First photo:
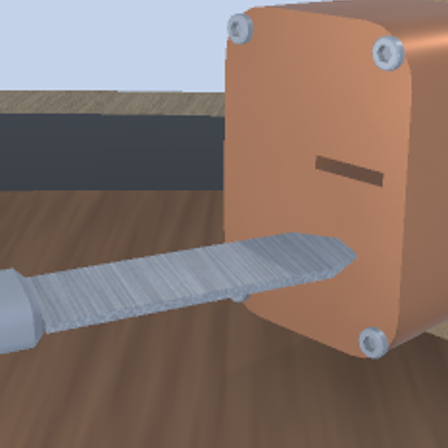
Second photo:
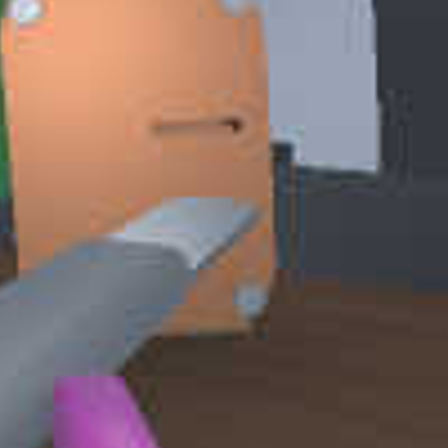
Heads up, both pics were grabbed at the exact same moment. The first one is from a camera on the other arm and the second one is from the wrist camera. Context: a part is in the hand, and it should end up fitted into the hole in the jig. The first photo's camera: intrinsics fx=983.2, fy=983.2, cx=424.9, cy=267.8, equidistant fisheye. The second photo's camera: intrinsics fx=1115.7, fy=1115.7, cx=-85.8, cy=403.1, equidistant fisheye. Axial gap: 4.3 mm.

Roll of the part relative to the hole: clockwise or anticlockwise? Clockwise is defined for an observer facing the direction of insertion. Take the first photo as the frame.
Clockwise
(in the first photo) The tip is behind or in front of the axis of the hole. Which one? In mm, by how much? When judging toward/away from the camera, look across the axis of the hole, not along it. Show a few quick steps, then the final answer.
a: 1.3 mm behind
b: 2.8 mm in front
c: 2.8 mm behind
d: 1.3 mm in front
Tip at (346, 248), hole at (348, 170)
Gap along the axis ≈ 4.3 mm
Pushed straight in, it lands at (360, 242)
Its miss has a component of 10.2 px away from the viewer
Scale that way ≈ 3.59 px/mm
Offset = 10.2 / 3.59 = 2.8 mm
Answer: c
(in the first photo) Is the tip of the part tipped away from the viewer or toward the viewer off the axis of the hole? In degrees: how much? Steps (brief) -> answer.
If it were straight, the part would be seen about 44° from end-on
It's seen about 61° from end-on
Its tail end leans 61 - 44 = 17° away from the viewer, so its tip points toward the viewer
Answer: Toward, 17°
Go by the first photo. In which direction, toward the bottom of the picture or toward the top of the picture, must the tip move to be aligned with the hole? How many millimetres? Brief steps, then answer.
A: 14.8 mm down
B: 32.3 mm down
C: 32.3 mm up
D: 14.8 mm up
Tip at (346, 248), hole at (348, 170)
Gap along the axis ≈ 4.3 mm
Pushed straight in, it lands at (360, 242)
Its miss has a component of 72.6 px toward the bottom of the picture
Scale that way ≈ 4.92 px/mm
Offset = 72.6 / 4.92 = 14.8 mm
Answer: D
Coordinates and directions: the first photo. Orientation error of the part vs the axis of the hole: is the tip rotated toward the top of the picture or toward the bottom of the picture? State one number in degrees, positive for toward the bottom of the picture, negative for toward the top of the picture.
+8
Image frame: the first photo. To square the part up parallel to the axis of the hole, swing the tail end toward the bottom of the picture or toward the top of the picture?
Down
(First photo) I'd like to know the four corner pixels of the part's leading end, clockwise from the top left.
(337, 238), (356, 253), (356, 258), (337, 242)
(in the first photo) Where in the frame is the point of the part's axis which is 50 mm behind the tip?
(108, 291)
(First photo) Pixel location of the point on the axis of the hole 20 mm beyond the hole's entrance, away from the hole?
(278, 190)
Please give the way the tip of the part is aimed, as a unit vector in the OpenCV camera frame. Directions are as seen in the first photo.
[0.82, -0.16, 0.54]
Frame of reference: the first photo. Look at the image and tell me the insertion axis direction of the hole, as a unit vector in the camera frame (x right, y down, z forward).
[0.60, -0.26, 0.76]
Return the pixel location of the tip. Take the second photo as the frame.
(223, 202)
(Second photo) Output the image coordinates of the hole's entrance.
(196, 127)
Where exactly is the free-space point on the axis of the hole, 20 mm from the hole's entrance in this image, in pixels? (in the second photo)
(207, 135)
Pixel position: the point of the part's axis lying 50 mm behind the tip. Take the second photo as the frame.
(158, 251)
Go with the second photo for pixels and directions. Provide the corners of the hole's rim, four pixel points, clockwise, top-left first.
(150, 122), (241, 118), (241, 133), (151, 137)
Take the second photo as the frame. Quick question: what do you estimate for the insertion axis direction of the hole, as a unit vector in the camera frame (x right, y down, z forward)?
[0.15, -0.31, 0.94]
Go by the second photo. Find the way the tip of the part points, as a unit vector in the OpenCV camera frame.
[0.45, -0.32, 0.83]
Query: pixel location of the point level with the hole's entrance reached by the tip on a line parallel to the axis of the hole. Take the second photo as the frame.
(220, 199)
